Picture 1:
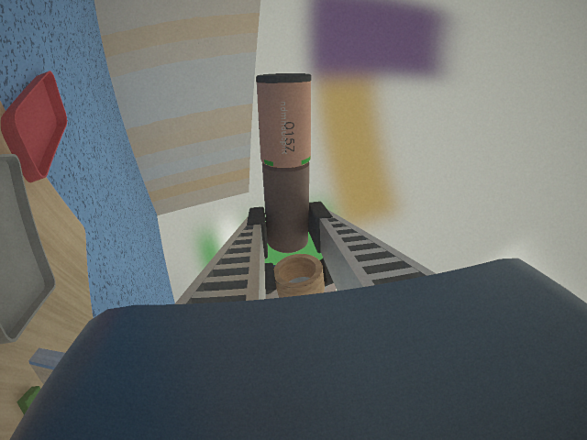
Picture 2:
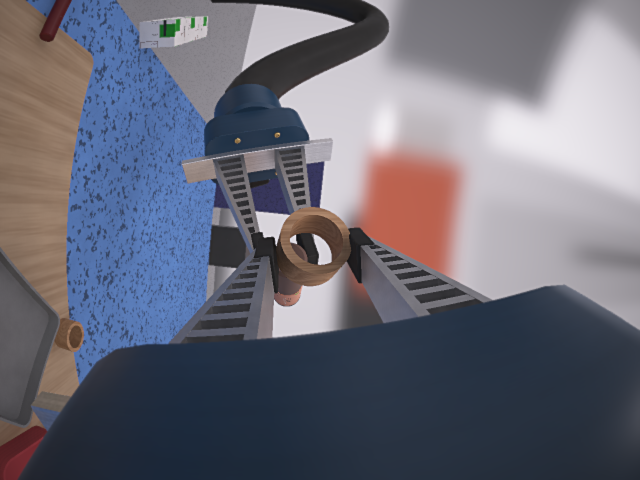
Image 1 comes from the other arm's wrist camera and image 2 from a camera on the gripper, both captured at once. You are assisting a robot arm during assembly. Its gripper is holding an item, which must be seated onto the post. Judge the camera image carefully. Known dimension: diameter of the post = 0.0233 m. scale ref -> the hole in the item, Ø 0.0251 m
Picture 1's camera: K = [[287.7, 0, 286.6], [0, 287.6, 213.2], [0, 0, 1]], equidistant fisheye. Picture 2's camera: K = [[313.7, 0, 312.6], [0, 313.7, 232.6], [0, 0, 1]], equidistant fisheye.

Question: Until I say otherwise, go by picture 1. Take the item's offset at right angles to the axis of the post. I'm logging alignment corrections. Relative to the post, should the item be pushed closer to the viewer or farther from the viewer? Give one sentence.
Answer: It should be pushed closer to the viewer.
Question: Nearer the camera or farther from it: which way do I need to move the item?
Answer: Nearer the camera.
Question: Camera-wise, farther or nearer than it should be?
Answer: Farther
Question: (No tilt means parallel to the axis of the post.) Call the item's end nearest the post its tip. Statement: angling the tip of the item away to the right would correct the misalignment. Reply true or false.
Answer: true
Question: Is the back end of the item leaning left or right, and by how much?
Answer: Right, 7.9°
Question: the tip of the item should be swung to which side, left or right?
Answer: right
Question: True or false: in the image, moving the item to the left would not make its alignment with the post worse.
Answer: True
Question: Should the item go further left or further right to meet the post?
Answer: left
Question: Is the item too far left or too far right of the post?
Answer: right
